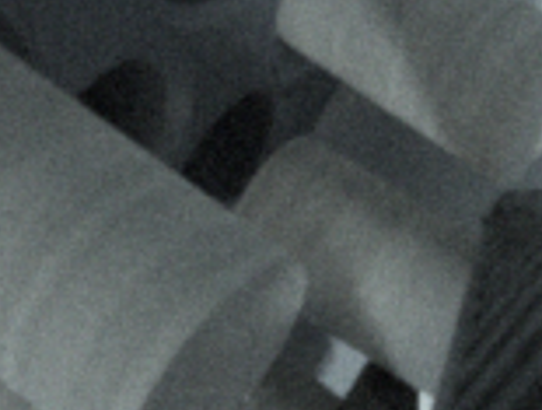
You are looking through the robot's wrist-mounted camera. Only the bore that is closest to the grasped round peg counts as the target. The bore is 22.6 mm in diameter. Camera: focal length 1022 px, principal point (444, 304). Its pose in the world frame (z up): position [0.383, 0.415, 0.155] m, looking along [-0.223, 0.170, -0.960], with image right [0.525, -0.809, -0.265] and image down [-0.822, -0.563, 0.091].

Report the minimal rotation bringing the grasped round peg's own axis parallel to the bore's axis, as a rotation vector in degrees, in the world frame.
[0, 0, -4]
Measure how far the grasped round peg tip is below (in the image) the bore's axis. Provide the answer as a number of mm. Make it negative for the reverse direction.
1.2
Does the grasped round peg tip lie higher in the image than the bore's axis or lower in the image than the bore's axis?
lower
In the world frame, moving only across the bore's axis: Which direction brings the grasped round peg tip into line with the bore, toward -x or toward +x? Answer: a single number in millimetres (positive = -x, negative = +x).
-1.1
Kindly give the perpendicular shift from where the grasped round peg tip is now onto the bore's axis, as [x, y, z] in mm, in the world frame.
[1.1, 0.0, -0.6]
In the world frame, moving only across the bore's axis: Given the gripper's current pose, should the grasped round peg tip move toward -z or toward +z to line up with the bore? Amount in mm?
-z, 0.6 mm
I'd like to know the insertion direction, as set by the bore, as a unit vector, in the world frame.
[0.01, 1.00, 0.00]
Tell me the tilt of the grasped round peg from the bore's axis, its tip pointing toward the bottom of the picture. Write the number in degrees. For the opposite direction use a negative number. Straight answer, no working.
3.9
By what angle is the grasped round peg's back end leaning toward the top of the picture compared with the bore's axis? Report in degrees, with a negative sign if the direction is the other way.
3.9
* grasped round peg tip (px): (272, 205)
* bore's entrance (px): (232, 166)
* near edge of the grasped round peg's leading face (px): (246, 187)
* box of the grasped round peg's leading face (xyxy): [223, 136, 318, 272]
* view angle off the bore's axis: 66.4°
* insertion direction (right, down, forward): [-0.81, -0.57, 0.17]
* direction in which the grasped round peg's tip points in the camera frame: [-0.84, -0.51, 0.19]
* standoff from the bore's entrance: 8.4 mm
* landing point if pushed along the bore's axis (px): (227, 173)
